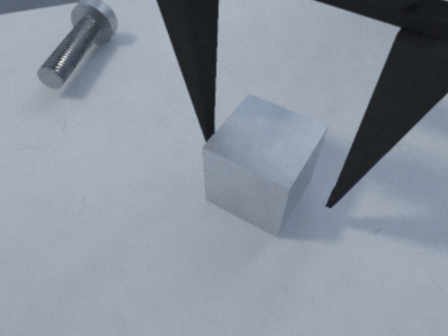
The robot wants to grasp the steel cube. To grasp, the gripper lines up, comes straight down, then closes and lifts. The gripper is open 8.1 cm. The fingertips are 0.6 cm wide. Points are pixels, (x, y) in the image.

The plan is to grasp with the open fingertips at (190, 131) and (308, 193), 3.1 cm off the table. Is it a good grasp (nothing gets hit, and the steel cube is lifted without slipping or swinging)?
Yes.
